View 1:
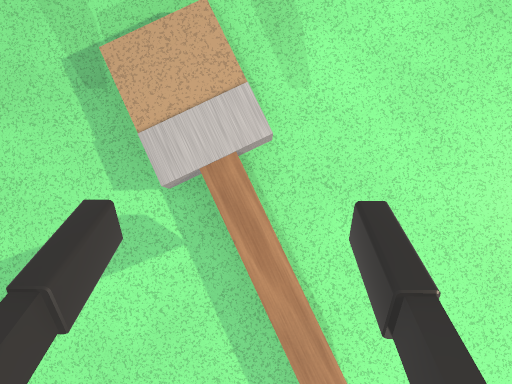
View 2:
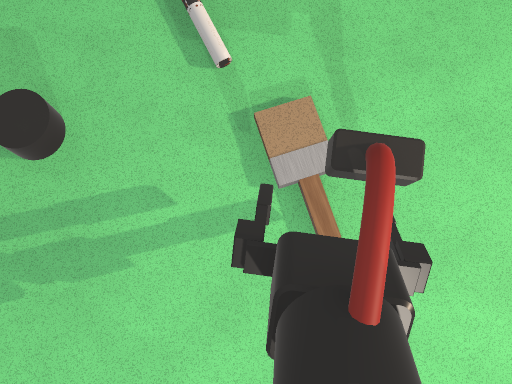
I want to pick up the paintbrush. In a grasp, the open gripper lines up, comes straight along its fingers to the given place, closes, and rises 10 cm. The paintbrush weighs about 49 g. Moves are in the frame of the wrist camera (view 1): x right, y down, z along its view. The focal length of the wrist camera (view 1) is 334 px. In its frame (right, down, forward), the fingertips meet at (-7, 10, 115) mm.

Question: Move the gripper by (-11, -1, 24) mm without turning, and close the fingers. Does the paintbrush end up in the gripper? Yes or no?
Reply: No

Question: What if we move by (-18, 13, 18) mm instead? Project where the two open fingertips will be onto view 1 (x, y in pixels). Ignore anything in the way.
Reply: (93, 247) and (292, 249)

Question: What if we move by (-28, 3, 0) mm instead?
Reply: (38, 230) and (268, 231)

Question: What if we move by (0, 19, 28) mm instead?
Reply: (146, 259) and (332, 260)

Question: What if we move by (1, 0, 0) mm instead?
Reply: (123, 220) and (355, 221)

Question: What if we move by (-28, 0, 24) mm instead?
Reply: (76, 215) and (267, 216)
